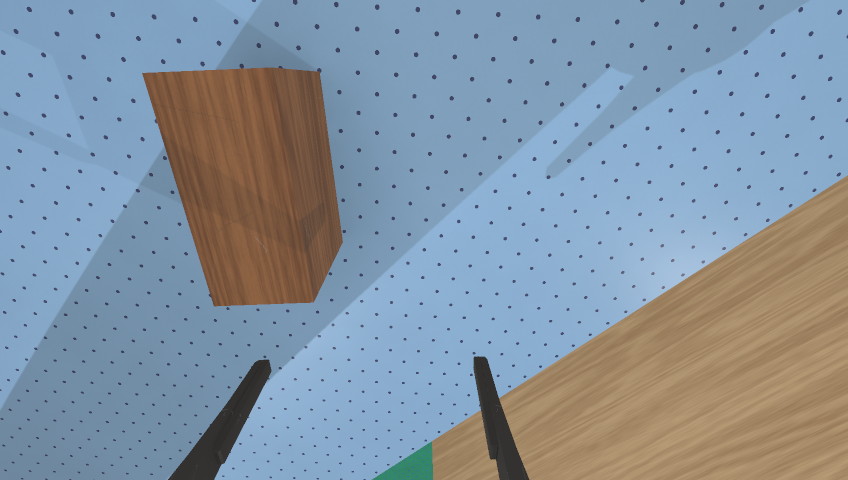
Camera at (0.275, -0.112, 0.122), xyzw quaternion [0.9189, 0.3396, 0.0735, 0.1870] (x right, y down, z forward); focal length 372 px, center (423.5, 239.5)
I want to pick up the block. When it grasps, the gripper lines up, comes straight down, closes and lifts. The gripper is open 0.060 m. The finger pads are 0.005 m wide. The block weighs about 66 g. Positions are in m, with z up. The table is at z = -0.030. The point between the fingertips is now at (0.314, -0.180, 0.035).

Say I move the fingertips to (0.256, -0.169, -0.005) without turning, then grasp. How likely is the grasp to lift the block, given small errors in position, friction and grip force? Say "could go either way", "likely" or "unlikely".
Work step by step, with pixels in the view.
Open fingertips: (186, 179) and (360, 176)
Their height above the table: 0.025 m
Way in: clear.
The fingers overlap it by 0.024 m from their tips.
Width at the pads: 0.032 m
Once gripped, the pads press on it head-on.
Weight: about 66 g
Center of mass: (270, 181), 0.002 m horizontally from the middle of where it's gripped
The pads can hold that.
Answer: likely
